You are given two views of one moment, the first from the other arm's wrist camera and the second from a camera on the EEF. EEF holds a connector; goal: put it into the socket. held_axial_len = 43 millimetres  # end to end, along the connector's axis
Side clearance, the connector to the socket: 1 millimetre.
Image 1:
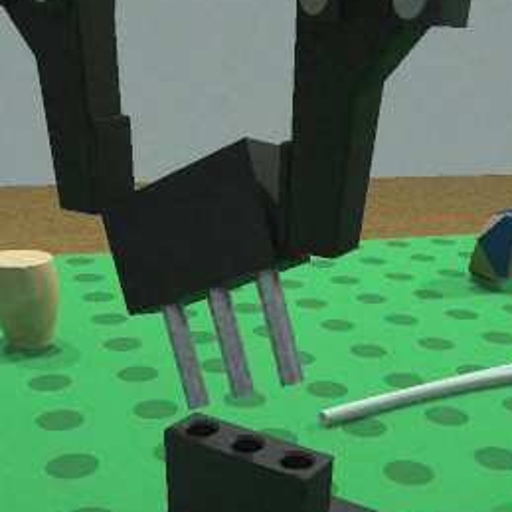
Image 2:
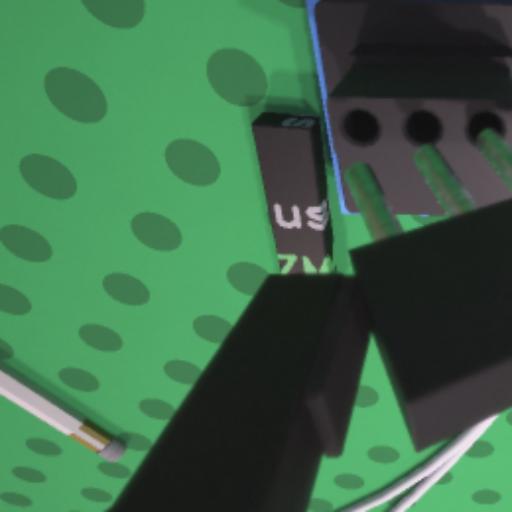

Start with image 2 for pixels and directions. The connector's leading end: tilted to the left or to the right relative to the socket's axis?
left

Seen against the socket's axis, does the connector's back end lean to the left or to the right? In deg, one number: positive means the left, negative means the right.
-28

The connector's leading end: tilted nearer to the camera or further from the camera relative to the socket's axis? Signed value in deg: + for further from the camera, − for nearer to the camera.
-4

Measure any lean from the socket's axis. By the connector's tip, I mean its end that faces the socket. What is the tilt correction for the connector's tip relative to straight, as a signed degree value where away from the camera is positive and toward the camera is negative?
+4°

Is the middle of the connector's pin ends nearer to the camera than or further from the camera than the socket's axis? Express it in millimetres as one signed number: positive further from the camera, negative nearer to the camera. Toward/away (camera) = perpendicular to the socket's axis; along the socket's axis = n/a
1

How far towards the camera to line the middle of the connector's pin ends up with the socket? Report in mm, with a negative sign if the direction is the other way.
1

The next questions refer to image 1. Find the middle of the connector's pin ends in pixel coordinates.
[244, 396]

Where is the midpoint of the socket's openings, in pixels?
[246, 443]

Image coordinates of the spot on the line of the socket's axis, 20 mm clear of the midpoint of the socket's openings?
[248, 351]

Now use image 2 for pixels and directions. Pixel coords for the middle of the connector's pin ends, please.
[426, 155]

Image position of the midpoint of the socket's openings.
[422, 128]

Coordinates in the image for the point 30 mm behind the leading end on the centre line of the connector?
[508, 280]

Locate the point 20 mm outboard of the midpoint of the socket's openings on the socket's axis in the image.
[411, 179]

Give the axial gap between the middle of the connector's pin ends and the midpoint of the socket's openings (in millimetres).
10 mm

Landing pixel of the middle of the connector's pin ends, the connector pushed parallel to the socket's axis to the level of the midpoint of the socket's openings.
[430, 133]

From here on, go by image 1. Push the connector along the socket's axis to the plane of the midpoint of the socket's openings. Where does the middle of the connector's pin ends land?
[243, 439]

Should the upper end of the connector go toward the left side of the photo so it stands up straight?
No
